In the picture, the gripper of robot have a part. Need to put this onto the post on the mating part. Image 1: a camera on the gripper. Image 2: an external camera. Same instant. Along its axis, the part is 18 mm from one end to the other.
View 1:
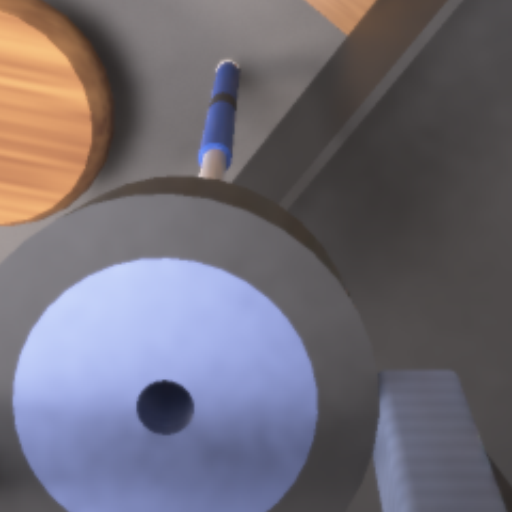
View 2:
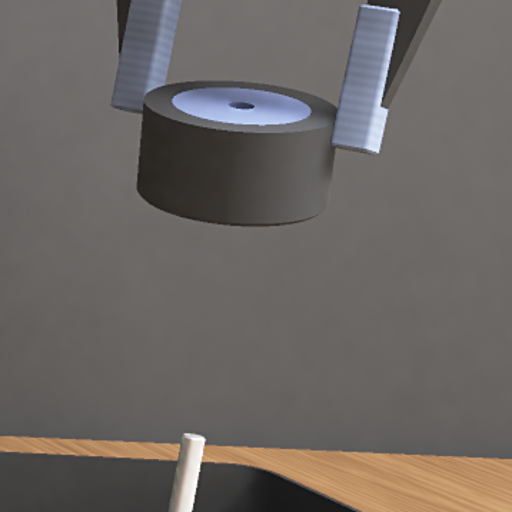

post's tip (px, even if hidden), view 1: (207, 207)
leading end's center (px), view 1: (184, 345)
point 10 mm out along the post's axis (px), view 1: (203, 230)
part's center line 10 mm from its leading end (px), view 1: (175, 375)
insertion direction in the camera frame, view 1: [0.00, -0.42, 0.91]
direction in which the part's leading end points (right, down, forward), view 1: [0.00, -0.19, 0.98]
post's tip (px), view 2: (193, 435)
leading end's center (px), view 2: (231, 197)
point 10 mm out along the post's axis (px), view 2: (202, 388)
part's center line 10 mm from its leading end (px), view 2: (237, 148)
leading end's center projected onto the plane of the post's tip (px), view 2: (188, 437)
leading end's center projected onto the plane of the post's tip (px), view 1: (208, 192)

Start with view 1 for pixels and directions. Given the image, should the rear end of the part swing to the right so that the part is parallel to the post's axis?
yes

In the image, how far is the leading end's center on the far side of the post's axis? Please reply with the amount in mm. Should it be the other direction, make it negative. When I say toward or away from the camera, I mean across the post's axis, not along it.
-3

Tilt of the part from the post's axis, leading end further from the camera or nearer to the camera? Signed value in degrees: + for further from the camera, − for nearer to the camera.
14

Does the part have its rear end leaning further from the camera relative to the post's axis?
no

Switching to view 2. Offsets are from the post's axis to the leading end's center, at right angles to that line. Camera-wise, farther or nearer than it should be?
Nearer

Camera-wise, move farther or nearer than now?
Farther
